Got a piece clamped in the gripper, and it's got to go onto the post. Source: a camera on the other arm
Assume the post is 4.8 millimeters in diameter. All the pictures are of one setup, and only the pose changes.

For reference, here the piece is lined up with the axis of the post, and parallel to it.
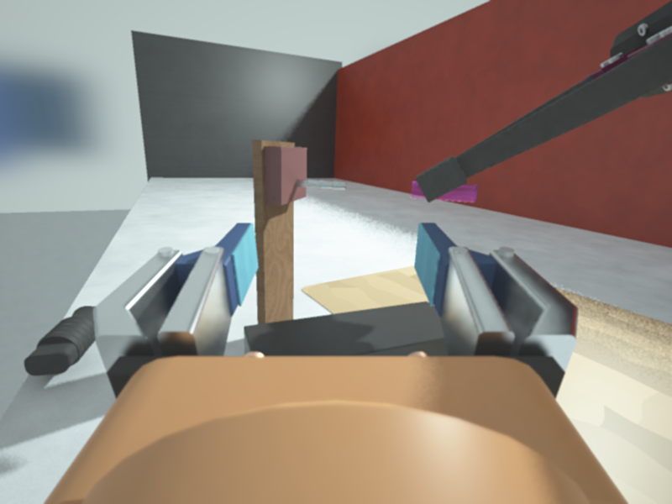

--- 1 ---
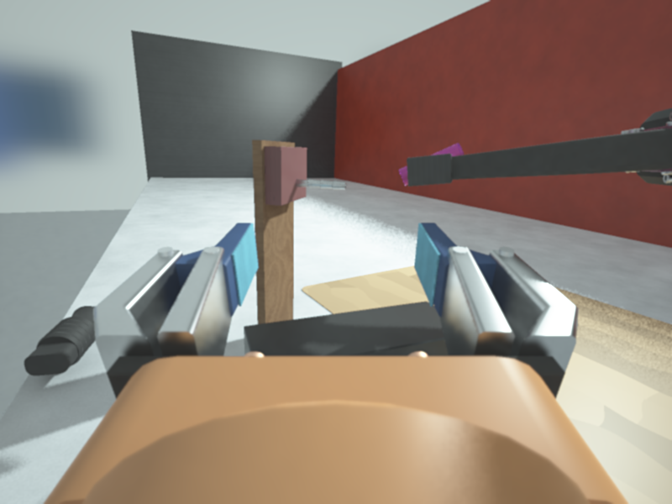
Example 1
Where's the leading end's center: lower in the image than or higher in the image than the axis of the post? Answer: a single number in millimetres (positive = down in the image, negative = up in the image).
-5.9

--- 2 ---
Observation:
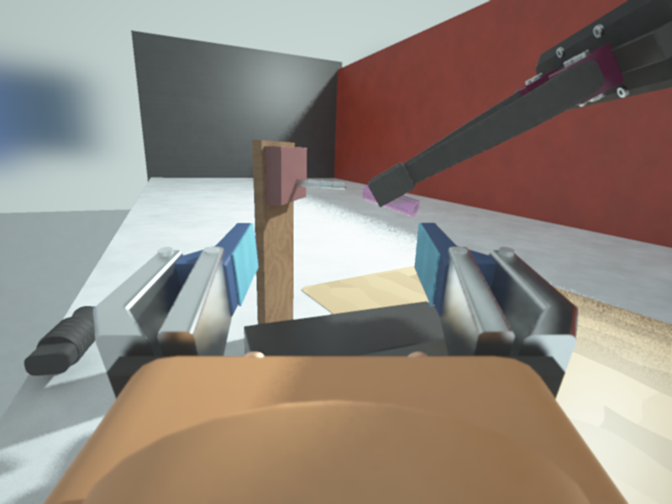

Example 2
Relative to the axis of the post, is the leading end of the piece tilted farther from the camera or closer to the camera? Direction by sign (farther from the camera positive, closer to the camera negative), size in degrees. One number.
22

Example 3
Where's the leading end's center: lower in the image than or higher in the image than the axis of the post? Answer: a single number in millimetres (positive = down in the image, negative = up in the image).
2.5

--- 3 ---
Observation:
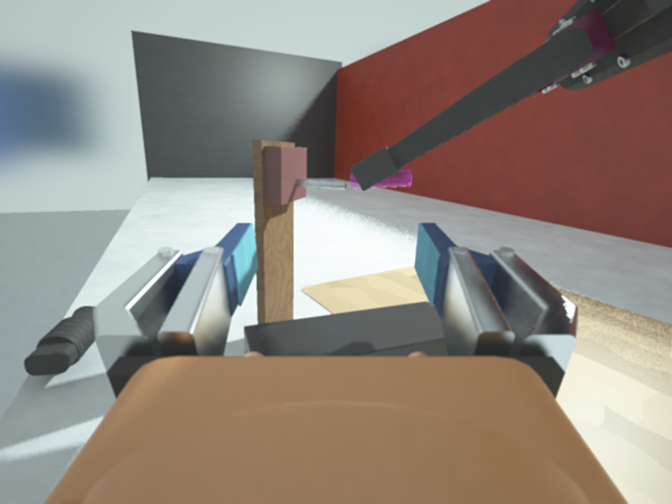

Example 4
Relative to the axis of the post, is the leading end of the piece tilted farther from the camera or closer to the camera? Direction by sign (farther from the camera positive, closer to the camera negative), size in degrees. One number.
8

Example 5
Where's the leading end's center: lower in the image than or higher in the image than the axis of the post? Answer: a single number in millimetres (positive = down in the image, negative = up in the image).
-3.1

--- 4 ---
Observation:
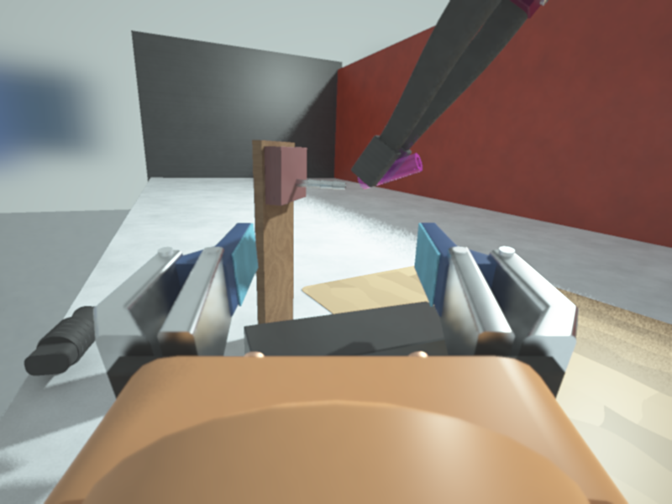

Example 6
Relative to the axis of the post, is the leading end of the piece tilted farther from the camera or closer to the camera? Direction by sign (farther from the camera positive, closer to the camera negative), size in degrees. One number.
17

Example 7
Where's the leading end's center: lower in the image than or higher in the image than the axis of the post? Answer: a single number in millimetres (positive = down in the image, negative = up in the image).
-2.9

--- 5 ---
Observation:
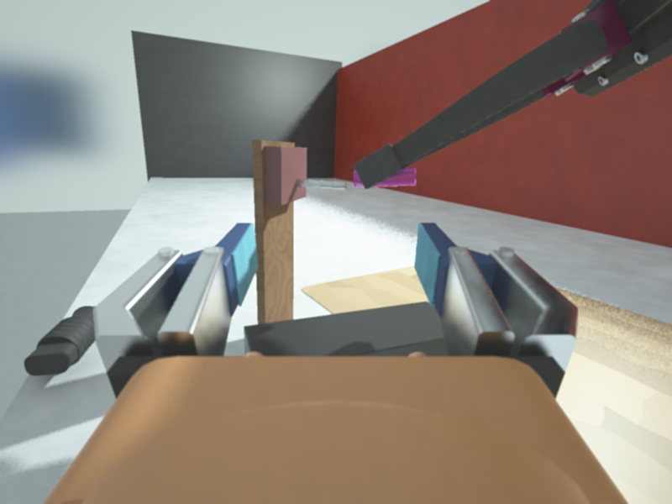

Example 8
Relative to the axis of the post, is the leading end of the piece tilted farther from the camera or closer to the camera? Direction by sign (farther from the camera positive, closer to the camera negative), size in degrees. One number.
1

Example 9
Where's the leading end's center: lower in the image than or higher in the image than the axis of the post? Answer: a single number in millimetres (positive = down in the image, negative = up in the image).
-3.8

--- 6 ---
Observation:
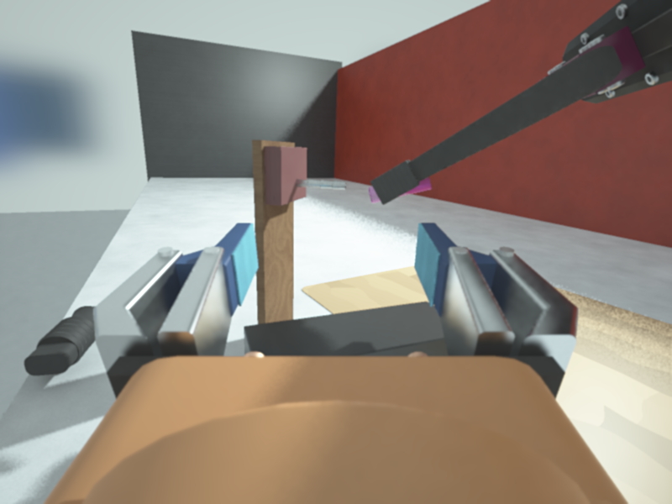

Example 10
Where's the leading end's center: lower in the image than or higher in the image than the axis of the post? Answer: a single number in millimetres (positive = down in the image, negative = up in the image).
4.3

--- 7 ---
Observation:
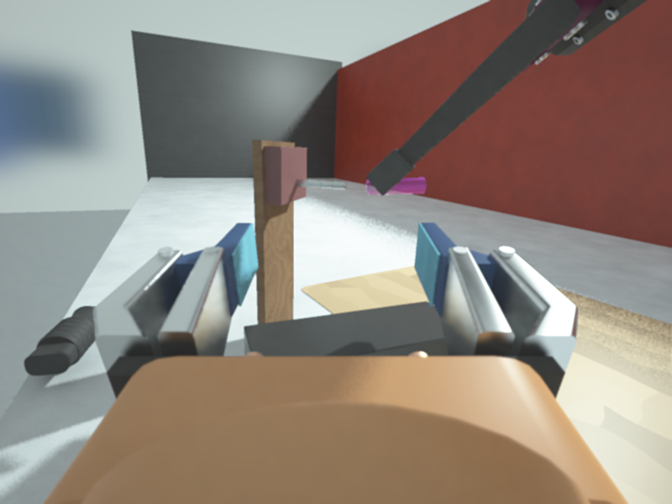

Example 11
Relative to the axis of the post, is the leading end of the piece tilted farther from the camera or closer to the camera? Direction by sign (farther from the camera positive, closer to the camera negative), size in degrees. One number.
-21

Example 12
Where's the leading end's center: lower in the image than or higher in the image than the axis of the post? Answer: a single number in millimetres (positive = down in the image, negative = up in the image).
-0.3
